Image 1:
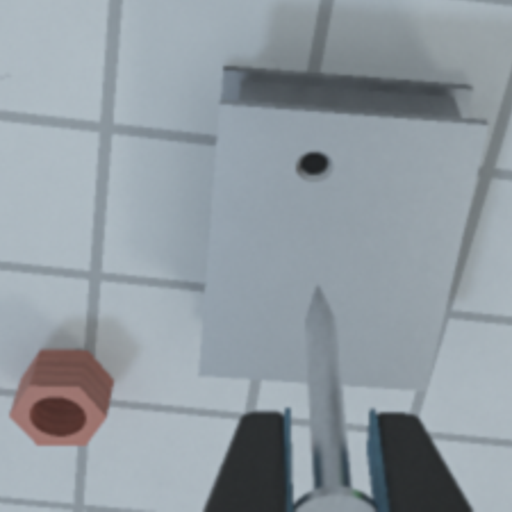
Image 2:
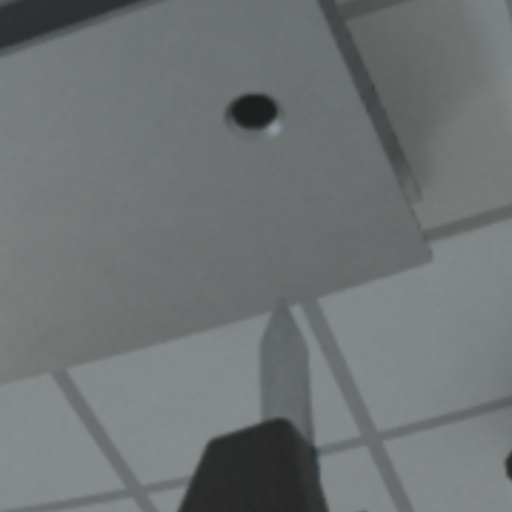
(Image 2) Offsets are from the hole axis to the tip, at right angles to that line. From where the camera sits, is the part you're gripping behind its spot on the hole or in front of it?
In front

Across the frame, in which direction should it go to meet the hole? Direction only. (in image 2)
left

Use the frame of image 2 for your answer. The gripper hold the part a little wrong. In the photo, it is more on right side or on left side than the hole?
Right side

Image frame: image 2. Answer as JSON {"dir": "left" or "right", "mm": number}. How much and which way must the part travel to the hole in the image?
{"dir": "left", "mm": 1.7}
